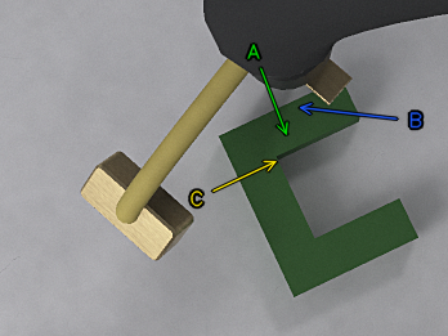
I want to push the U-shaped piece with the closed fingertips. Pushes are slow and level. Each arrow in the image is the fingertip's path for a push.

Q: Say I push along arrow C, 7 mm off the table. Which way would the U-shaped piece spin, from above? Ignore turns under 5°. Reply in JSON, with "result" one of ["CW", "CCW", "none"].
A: {"result": "CW"}
